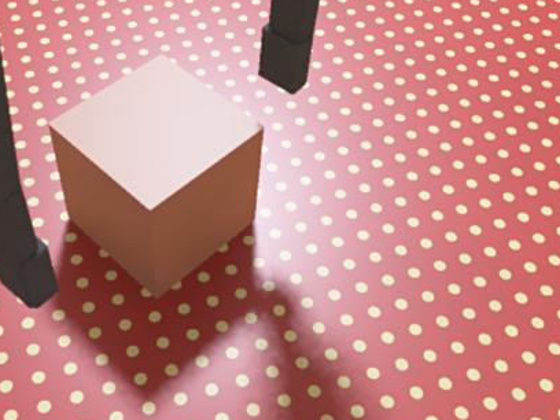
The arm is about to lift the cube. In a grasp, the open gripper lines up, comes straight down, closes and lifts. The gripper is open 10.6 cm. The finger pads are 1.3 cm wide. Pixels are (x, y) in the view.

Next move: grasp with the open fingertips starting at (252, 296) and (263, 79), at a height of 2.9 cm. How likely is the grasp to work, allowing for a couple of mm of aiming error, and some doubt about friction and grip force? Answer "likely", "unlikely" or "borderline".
unlikely
